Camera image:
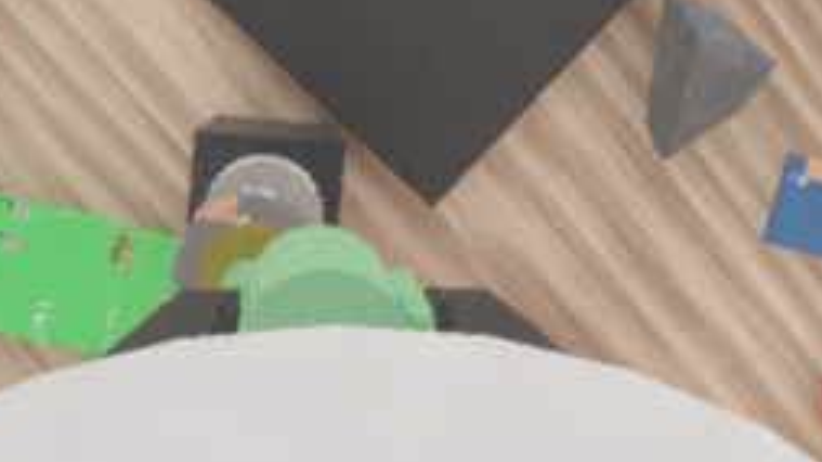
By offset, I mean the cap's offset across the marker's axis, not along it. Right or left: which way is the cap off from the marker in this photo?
It's off to the right.
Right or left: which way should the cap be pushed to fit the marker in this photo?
It should be pushed to the left.
